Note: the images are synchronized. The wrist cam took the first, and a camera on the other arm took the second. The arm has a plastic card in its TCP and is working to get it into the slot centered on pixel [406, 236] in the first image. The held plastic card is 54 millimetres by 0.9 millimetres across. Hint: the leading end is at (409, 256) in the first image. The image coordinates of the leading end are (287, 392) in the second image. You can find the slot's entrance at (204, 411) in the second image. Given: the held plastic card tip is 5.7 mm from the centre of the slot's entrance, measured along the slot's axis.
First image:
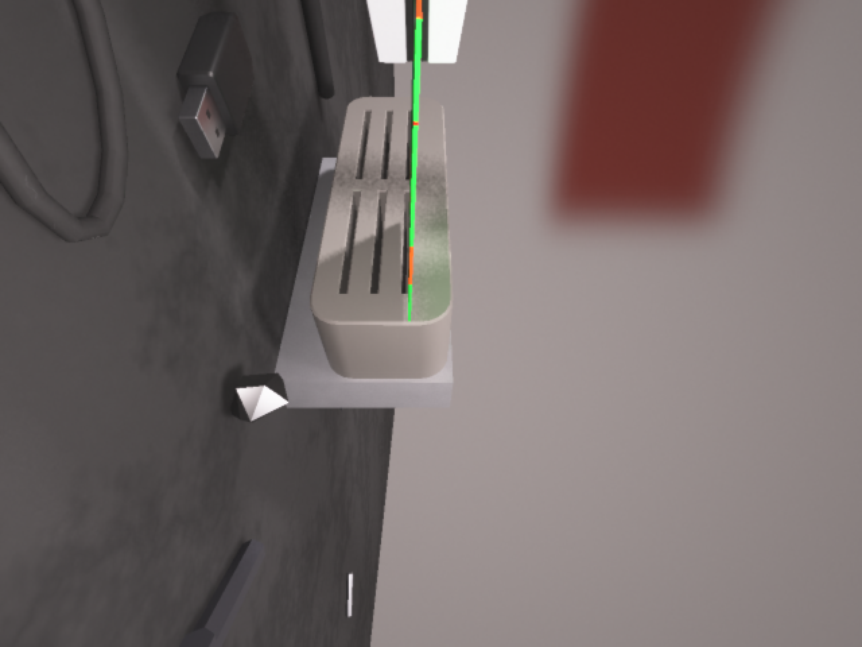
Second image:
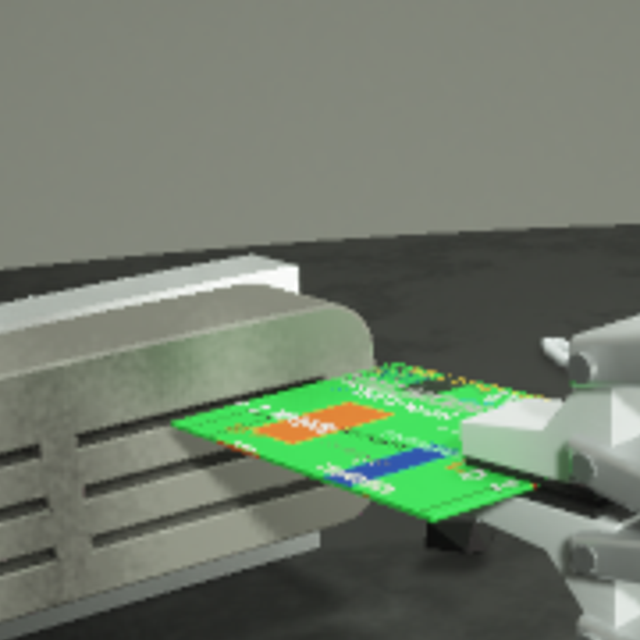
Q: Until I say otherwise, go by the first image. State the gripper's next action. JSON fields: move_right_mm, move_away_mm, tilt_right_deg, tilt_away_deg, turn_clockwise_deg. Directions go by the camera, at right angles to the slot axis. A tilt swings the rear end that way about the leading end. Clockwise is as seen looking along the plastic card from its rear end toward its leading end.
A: {"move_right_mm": -0.9, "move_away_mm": 16.4, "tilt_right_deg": -2, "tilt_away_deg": 4, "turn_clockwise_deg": 1}
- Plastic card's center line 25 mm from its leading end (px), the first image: (411, 202)
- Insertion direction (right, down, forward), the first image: [-0.01, 0.57, 0.82]
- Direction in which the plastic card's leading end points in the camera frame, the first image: [-0.05, 0.52, 0.85]
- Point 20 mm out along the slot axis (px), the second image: (247, 432)
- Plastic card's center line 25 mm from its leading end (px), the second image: (354, 411)
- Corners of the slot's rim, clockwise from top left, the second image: (76, 436), (322, 377), (323, 389), (78, 448)
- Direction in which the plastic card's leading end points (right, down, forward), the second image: [-0.61, -0.26, 0.74]
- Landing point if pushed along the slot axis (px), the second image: (274, 387)
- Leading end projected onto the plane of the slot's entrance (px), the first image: (410, 268)
